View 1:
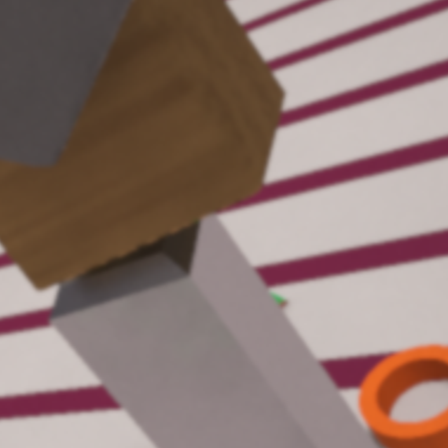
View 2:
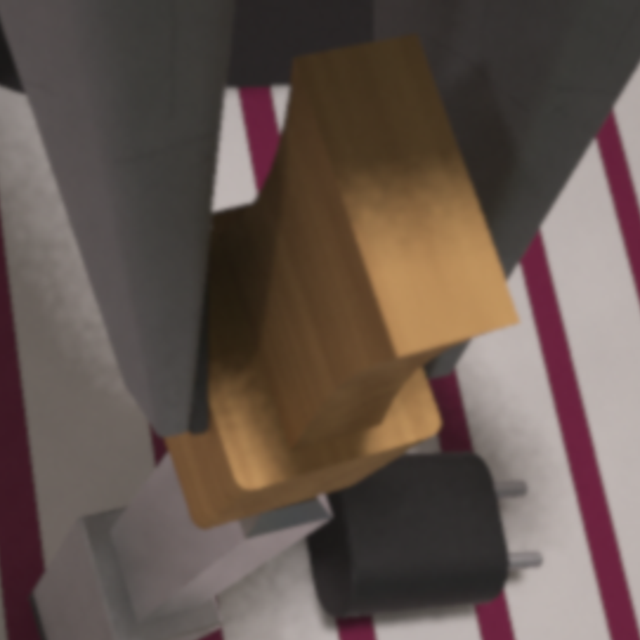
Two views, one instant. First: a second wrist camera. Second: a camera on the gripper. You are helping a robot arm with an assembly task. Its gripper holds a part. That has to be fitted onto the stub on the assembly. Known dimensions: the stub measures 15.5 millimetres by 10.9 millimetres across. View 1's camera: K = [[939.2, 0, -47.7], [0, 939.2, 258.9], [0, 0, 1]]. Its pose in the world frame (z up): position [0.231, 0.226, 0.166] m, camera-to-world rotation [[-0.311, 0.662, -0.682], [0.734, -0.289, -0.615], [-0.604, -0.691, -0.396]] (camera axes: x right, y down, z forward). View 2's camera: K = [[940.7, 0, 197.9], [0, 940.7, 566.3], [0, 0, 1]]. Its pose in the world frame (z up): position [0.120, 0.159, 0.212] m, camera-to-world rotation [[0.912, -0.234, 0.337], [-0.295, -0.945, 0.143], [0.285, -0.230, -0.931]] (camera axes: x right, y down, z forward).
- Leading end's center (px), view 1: (161, 193)
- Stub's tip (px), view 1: (115, 246)
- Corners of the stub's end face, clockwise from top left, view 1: (74, 241), (173, 204), (161, 252), (58, 287)
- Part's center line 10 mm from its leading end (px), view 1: (99, 108)
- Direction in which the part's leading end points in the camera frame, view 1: [0.61, 0.75, 0.25]
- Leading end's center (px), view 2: (244, 402)
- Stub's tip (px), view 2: (274, 456)
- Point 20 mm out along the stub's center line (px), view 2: (355, 380)
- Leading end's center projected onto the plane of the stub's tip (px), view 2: (237, 410)
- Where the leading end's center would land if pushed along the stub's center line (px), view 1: (173, 210)
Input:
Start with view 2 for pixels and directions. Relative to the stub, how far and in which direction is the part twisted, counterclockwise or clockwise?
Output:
It's twisted 2° counterclockwise.
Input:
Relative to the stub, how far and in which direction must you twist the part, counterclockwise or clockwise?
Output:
Twist it 2° clockwise.
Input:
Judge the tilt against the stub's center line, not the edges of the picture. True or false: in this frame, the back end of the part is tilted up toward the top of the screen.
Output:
False
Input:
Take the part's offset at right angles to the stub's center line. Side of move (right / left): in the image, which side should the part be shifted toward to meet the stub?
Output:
Right
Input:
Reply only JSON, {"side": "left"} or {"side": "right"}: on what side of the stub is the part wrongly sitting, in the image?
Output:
{"side": "left"}
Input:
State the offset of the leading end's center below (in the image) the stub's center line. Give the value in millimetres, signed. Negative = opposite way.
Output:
-4.8
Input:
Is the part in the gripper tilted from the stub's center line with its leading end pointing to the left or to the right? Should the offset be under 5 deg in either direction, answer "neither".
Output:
Right
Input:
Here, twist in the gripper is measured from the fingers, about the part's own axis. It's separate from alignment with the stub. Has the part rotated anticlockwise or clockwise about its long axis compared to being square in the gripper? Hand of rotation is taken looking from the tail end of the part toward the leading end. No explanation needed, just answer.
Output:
Anticlockwise
